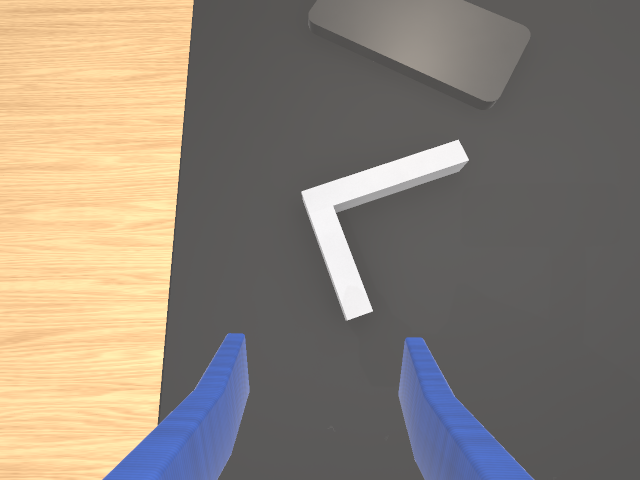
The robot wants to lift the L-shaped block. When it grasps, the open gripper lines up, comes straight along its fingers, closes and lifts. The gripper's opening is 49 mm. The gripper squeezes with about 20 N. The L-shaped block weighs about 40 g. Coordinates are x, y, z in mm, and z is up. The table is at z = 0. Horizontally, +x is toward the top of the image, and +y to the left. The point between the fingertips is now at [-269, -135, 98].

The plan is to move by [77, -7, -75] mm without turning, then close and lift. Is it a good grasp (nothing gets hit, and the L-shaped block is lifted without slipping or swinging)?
No.

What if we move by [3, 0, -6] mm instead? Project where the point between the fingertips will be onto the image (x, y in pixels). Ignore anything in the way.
[324, 355]

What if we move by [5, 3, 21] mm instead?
[314, 353]

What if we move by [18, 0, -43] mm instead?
[324, 313]

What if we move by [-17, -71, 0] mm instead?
[557, 424]

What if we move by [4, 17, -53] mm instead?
[288, 342]

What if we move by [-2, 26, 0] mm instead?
[242, 373]

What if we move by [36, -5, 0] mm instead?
[339, 255]
